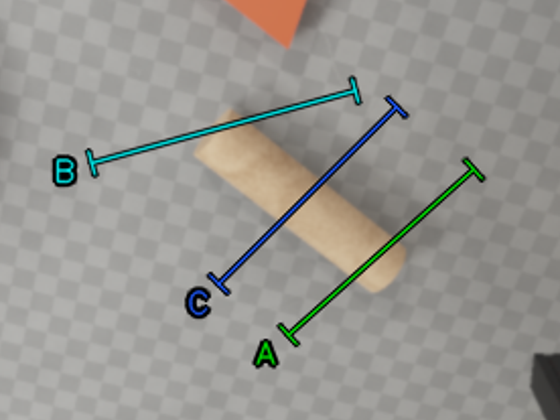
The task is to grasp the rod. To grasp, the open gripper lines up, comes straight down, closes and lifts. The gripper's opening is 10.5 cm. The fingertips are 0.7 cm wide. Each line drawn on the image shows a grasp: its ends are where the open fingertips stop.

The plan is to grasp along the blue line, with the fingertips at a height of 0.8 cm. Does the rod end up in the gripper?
Yes.
